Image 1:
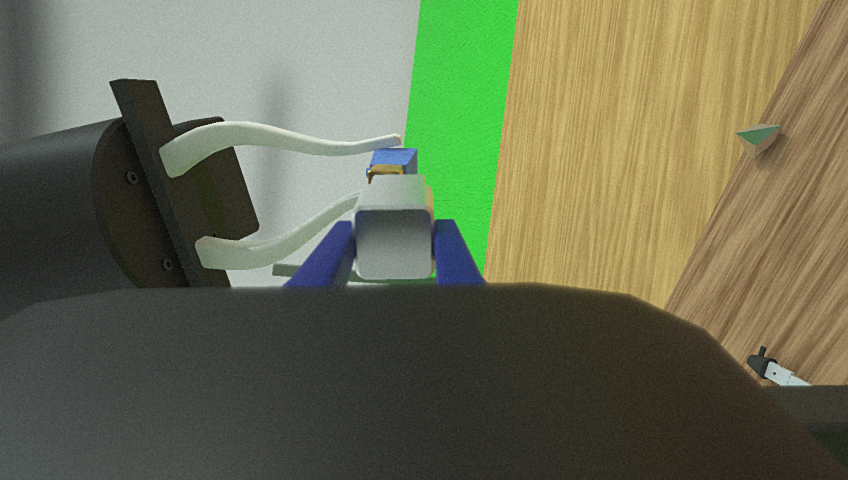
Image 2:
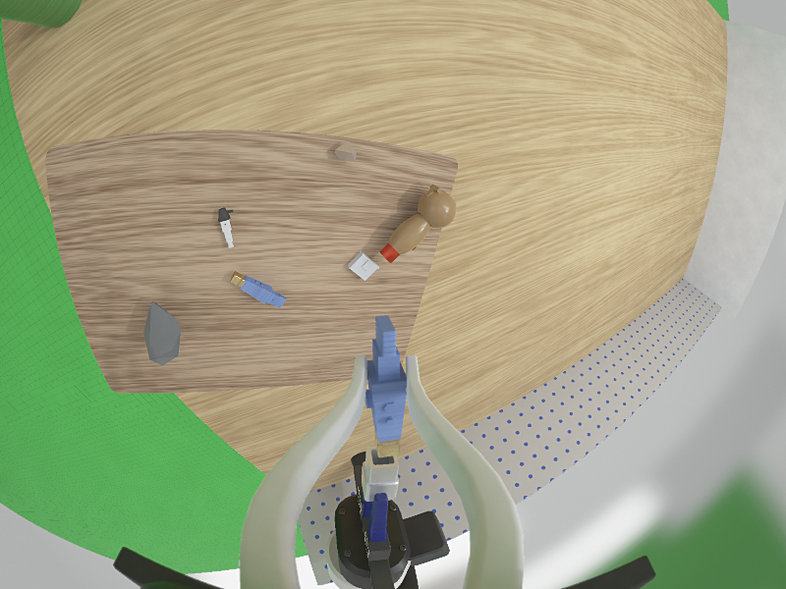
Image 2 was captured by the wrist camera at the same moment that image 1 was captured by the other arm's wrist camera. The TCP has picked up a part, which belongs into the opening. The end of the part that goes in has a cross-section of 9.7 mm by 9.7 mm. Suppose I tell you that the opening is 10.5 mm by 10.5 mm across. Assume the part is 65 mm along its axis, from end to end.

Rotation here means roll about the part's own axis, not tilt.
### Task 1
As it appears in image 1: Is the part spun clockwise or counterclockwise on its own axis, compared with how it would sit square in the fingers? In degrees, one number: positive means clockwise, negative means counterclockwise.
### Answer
12
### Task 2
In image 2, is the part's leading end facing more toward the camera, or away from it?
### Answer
Away
